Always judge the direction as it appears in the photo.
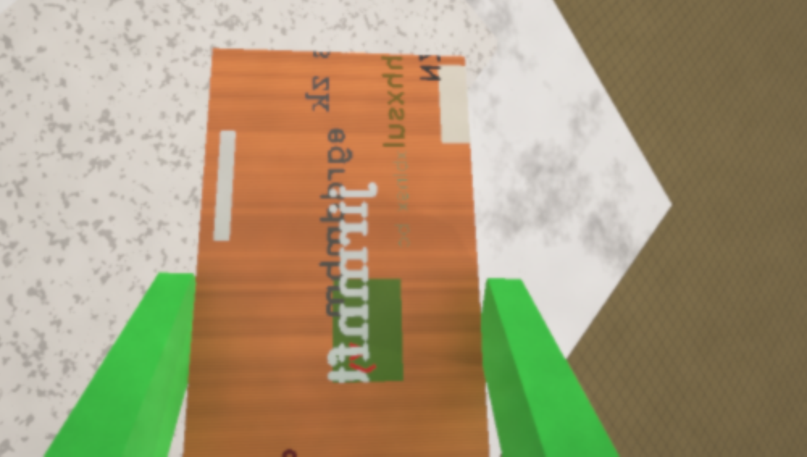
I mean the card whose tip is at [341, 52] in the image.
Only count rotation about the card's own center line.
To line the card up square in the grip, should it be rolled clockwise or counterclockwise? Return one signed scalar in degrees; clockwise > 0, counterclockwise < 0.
-5

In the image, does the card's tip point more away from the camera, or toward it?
away
